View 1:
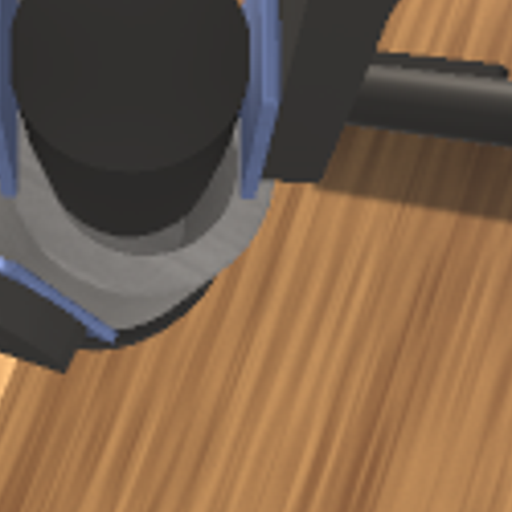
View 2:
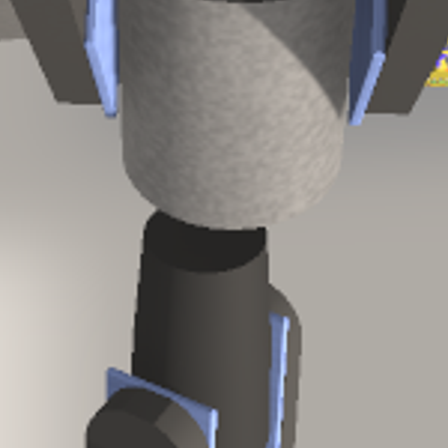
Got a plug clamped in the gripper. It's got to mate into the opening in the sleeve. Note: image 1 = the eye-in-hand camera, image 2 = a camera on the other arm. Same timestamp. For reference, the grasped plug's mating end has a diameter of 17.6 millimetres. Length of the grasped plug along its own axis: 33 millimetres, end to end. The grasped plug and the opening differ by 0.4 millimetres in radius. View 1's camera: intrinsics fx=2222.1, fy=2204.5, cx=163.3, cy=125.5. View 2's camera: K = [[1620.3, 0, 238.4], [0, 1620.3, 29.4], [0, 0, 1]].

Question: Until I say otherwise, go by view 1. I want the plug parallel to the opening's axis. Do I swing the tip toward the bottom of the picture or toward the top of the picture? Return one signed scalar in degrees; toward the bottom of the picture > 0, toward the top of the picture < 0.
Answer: -4

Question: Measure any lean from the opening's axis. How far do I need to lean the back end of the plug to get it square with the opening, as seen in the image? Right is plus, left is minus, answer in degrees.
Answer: 7°

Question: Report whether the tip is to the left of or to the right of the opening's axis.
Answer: left

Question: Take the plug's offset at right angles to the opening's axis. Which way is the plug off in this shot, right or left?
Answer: It's off to the left.

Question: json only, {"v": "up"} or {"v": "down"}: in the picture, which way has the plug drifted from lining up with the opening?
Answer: {"v": "down"}

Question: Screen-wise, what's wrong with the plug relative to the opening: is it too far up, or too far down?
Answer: It's too far down on the screen.
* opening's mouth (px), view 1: (143, 161)
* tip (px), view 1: (129, 155)
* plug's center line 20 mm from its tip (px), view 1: (129, 97)
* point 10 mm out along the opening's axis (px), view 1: (158, 142)
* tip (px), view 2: (205, 233)
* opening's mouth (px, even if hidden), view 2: (231, 152)
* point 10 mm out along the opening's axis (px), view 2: (229, 211)
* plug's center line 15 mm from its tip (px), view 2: (202, 326)
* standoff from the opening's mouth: 12.1 mm
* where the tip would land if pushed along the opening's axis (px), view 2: (206, 161)
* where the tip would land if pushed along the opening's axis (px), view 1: (112, 178)
